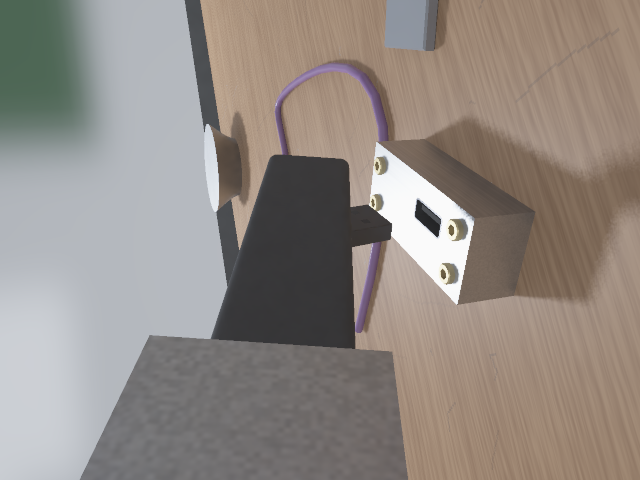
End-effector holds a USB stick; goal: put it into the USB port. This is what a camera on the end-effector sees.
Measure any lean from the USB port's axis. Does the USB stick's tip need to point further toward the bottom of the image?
Yes

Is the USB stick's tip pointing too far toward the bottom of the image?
No

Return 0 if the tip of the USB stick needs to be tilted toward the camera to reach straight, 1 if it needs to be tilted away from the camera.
0

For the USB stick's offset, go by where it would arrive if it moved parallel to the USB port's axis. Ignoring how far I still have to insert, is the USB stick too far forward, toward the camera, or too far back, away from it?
It's too far back.

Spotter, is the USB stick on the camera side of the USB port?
No
